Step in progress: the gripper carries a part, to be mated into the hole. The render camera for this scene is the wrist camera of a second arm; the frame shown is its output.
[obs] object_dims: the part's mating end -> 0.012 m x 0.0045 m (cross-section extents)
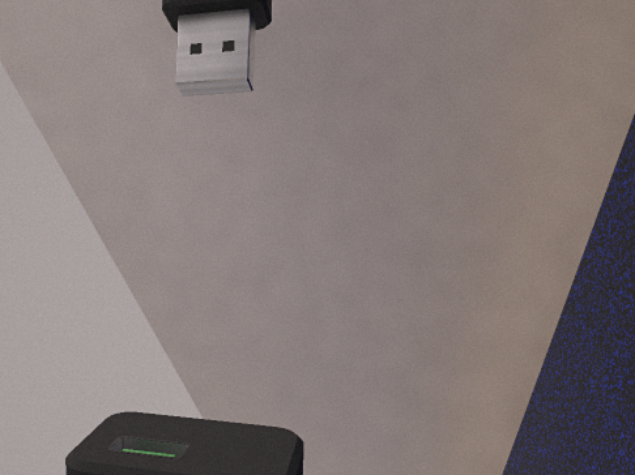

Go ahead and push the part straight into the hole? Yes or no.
No. Swing the part's back end 3° to the left and 21° nearer to the camera, pivoting on its tip. Shift the part 11.3 mm to the left and 4.3 mm nearer to the camera. Then slide it straight in.

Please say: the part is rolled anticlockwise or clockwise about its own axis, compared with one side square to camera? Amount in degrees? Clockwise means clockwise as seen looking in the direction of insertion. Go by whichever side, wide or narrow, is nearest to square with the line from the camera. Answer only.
clockwise, 15°

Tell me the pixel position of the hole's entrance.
(149, 447)

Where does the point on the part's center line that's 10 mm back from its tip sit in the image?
(216, 29)

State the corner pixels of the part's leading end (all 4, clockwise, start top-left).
(174, 84), (248, 78), (253, 92), (182, 97)

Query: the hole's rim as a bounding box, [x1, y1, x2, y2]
[109, 436, 188, 458]

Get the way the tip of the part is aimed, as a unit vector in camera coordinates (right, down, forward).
[-0.03, 0.99, -0.12]

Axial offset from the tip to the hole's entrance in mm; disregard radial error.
60.4 mm

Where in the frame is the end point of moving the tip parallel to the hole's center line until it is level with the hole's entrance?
(212, 434)

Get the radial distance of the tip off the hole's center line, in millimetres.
12.1 mm

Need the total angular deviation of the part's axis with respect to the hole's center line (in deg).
21°
